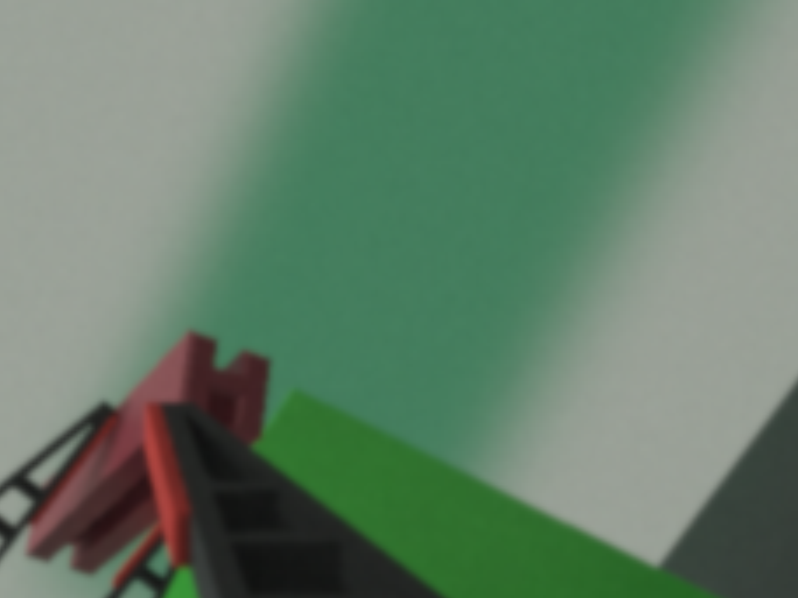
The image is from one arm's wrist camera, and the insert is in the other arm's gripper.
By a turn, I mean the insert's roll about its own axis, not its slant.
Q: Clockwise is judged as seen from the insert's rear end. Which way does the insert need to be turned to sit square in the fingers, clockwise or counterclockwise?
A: counterclockwise
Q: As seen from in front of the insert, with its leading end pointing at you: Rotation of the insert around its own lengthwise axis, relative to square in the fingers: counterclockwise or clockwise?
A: counterclockwise
